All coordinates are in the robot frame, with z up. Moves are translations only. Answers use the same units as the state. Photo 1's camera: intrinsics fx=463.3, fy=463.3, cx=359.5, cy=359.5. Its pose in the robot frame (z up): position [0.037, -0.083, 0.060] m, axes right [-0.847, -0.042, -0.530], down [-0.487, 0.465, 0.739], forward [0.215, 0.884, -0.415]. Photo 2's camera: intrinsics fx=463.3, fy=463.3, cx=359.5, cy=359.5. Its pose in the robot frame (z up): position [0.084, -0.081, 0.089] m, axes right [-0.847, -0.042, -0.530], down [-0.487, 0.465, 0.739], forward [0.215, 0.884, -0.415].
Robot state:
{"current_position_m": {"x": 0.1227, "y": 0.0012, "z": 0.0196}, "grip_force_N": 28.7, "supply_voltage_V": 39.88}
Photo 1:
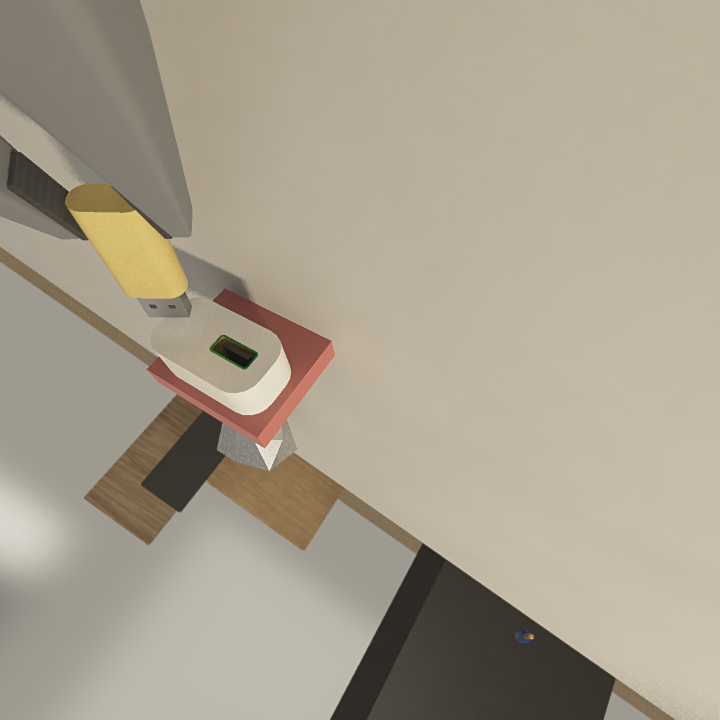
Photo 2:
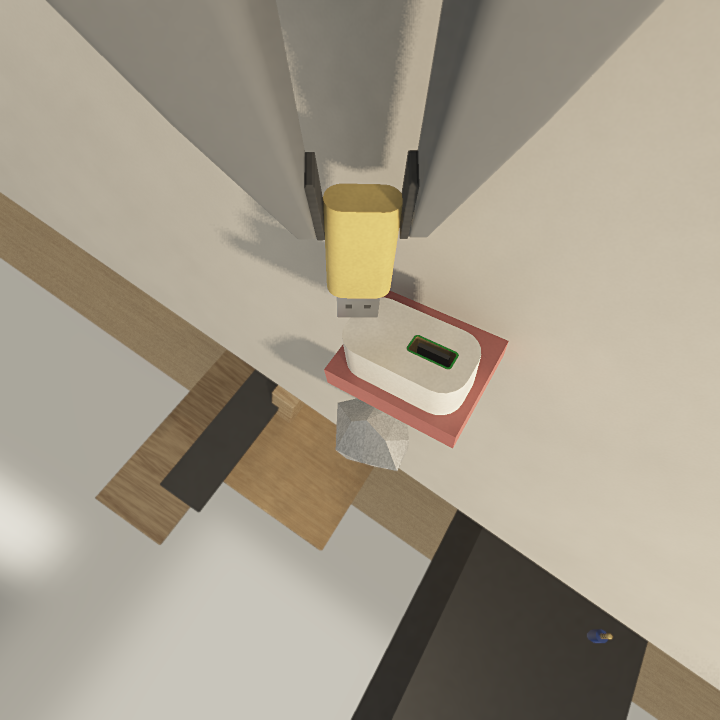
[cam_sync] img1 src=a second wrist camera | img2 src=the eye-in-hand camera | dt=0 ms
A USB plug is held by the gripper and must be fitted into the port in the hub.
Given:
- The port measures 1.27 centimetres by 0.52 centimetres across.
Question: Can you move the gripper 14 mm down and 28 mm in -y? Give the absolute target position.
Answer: {"x": 0.1227, "y": -0.0268, "z": 0.0056}
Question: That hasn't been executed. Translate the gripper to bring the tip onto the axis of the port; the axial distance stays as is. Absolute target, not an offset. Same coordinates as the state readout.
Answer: {"x": 0.0975, "y": -0.0023, "z": 0.0208}
